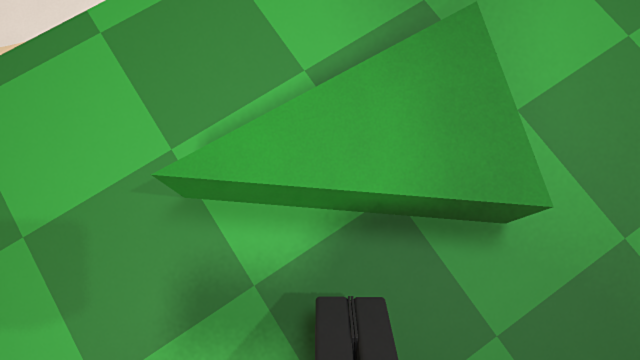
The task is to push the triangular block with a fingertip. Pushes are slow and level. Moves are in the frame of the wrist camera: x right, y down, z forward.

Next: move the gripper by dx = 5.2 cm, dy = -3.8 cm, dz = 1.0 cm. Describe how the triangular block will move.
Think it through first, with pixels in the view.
The push goes from (349, 315) to (508, 188).
In the view, it goes mostly right.
The center of mass is at (387, 140).
The push's line passes below the center of mass.
Pushing right, below the center of mass, turns it counterclockwise.
Answer: It slides, and turns counterclockwise by about 15° (seen from above).

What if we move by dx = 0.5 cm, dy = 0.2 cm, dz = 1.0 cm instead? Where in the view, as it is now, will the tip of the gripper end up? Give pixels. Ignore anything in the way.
(364, 311)

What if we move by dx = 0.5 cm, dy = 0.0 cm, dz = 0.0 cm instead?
(367, 315)

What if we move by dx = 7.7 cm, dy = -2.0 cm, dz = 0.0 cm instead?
(609, 247)
